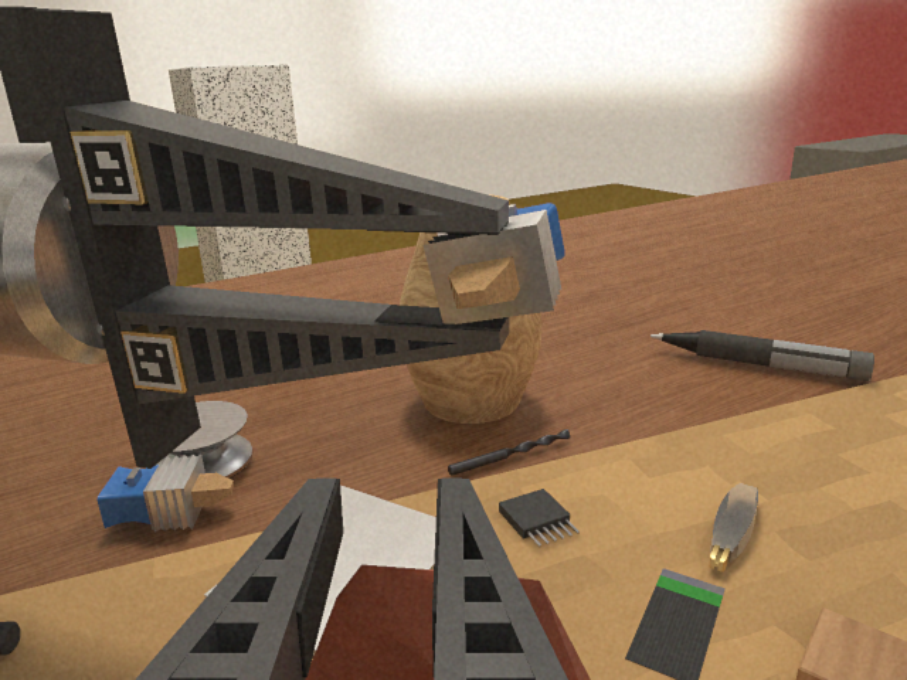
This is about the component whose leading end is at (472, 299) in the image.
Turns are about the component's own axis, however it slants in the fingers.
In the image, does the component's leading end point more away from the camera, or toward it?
toward
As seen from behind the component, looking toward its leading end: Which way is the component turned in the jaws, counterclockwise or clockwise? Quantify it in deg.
clockwise, 12°
